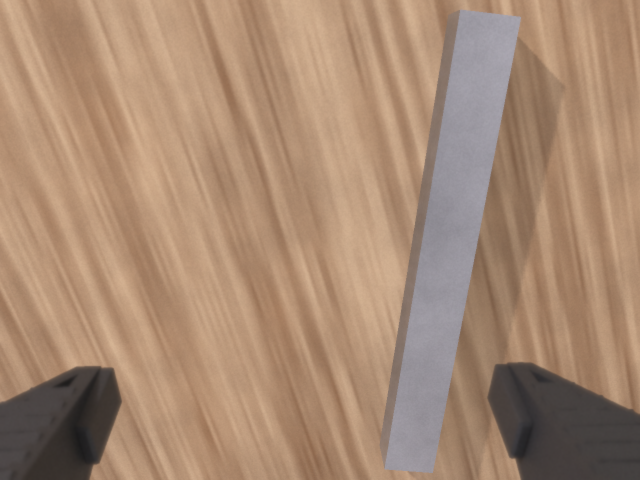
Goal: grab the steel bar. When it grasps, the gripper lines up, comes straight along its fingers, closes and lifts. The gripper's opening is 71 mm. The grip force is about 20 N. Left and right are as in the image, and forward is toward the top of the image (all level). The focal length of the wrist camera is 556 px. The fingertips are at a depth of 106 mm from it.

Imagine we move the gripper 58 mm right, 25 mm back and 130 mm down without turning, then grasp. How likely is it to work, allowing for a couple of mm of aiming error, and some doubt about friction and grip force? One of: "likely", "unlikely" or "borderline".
likely

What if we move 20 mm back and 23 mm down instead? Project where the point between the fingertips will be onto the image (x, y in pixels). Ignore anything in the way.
(306, 406)

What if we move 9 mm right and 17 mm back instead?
(349, 458)

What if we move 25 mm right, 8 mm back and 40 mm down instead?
(399, 327)

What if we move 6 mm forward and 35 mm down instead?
(307, 286)

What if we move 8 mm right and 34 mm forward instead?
(348, 209)

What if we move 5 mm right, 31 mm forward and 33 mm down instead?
(324, 188)

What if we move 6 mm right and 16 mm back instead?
(334, 455)
